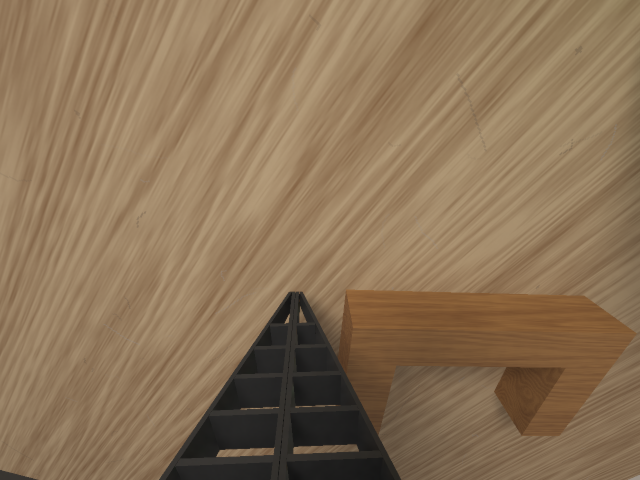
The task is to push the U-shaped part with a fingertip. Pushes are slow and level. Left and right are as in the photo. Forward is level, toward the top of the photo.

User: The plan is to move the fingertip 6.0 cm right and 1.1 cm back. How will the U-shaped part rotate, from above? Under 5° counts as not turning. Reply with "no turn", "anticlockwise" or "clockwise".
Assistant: clockwise

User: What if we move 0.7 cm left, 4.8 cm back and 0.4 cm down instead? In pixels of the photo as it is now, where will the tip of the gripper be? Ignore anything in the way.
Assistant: (287, 360)

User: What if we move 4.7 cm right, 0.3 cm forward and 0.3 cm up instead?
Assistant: (391, 296)
